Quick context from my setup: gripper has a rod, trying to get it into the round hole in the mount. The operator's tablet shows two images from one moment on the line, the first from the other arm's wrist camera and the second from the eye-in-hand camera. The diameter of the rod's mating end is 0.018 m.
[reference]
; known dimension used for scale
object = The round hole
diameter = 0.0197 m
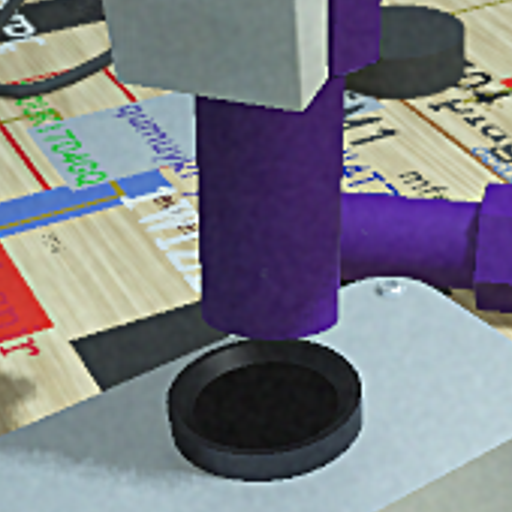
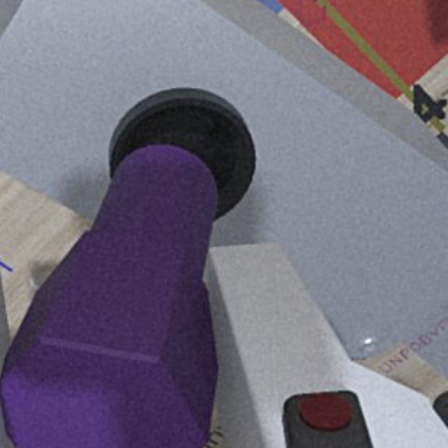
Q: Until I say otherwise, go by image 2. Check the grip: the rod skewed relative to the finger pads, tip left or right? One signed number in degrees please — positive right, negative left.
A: 14
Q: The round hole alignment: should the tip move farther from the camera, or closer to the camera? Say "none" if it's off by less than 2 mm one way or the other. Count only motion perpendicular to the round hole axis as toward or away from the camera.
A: none
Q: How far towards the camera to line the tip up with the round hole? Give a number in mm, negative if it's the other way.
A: -1.1
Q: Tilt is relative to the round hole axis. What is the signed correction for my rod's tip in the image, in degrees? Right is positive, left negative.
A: -14°
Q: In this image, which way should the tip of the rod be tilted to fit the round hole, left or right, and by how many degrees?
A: Left, 14 degrees
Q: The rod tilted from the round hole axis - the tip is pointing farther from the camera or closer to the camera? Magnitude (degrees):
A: 4° farther
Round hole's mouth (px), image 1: [264, 392]
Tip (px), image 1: [270, 314]
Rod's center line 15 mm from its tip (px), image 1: [270, 200]
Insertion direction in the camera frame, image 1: [0.01, 0.72, 0.69]
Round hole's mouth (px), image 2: [183, 167]
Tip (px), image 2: [164, 193]
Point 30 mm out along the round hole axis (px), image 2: [207, 261]
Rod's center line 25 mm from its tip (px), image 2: [138, 278]
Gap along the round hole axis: 9.7 mm
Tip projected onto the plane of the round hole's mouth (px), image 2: [158, 167]
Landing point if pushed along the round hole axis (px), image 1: [277, 374]
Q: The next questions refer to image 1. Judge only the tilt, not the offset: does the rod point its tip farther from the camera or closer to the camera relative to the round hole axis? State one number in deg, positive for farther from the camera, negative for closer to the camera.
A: -13
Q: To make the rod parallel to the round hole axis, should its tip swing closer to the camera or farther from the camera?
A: Farther
